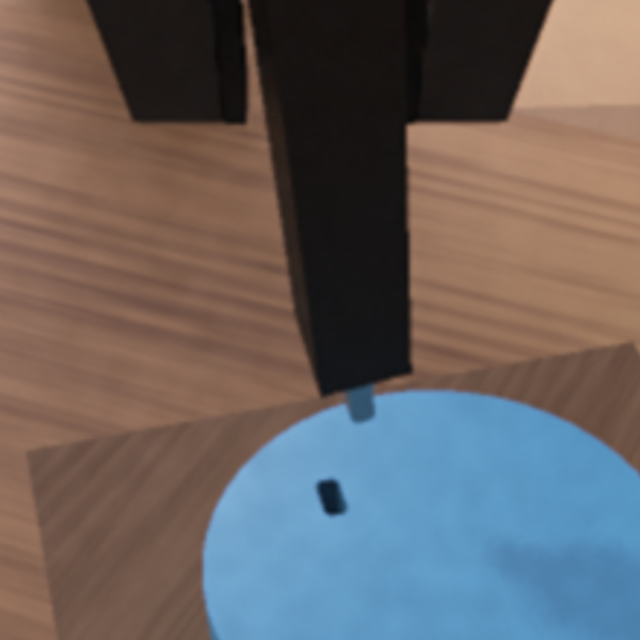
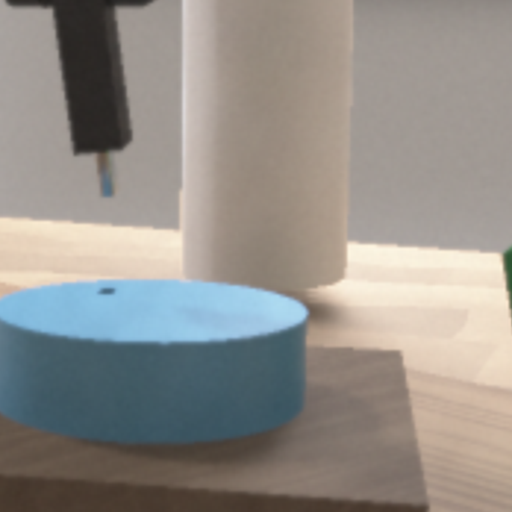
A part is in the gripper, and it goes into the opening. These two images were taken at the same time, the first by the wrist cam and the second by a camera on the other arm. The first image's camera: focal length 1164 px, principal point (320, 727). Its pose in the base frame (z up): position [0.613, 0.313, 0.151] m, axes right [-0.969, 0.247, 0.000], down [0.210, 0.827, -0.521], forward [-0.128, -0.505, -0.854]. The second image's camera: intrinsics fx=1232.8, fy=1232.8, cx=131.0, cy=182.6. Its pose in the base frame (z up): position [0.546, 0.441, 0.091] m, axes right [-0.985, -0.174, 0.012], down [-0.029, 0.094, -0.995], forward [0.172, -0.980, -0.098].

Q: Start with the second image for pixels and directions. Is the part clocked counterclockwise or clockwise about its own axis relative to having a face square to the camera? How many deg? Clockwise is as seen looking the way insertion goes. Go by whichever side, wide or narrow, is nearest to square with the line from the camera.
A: Unclear from this view: somewhere between 25° clockwise and 21° counterclockwise. I'd look again from closer, or from another side.
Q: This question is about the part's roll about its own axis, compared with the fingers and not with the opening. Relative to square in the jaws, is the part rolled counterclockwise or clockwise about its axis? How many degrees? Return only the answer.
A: counterclockwise, 14°
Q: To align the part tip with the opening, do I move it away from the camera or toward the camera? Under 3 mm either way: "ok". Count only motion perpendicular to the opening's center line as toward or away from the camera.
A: away
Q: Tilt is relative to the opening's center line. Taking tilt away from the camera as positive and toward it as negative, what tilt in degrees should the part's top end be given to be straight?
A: +6°
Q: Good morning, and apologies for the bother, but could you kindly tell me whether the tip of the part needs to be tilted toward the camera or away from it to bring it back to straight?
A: Toward
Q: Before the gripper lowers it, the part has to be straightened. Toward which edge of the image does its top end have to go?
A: Right
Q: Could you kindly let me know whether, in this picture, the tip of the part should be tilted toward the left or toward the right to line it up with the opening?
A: The tip should be tilted toward the left.
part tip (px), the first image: (357, 402)
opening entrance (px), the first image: (331, 497)
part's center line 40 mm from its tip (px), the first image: (324, 30)
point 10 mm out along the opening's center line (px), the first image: (332, 433)
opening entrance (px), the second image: (106, 291)
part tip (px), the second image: (110, 193)
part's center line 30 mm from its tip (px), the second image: (86, 24)
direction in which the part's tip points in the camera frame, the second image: [0.13, 0.97, 0.20]
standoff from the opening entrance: 1.85 cm
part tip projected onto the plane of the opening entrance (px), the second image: (109, 296)
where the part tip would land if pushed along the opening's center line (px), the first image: (353, 525)
